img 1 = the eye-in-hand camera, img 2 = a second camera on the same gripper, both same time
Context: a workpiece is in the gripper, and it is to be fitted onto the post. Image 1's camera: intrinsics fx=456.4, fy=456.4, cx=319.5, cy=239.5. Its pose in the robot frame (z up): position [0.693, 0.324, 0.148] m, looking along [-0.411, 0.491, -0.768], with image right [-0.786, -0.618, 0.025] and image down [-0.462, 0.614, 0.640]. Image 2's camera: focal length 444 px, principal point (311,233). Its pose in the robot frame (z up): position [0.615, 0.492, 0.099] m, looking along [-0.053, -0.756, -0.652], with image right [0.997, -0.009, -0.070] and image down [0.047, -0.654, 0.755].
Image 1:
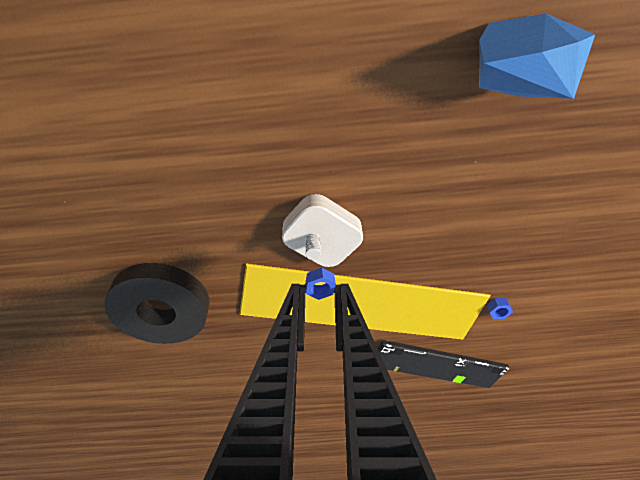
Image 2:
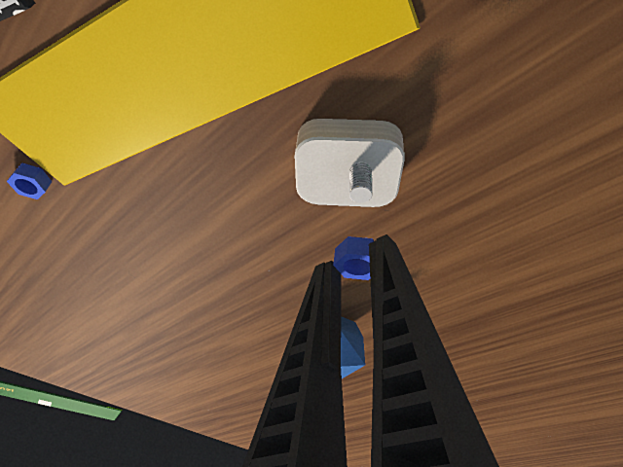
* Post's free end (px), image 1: (313,254)
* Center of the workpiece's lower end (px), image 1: (319,278)
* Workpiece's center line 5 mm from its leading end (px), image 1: (320,288)
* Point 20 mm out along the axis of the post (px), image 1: (314,292)
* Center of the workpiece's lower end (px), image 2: (358,249)
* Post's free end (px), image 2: (360,195)
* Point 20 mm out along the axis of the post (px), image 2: (360,258)
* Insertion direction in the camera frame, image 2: [0.07, -0.75, 0.65]
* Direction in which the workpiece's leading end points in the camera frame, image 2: [0.13, -0.77, 0.62]
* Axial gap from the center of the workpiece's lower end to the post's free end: 15.1 mm
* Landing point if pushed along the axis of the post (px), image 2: (358,203)
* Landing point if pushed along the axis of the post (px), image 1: (318,250)

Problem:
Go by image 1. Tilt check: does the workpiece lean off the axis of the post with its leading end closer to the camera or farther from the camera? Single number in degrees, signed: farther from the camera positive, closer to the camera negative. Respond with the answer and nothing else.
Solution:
0

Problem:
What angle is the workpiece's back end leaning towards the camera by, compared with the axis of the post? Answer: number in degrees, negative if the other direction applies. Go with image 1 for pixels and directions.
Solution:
0

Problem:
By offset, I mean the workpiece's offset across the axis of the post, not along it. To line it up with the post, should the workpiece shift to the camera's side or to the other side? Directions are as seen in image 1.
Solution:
the other side

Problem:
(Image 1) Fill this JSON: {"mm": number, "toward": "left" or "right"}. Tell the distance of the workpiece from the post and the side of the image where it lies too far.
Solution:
{"mm": 2.0, "toward": "right"}
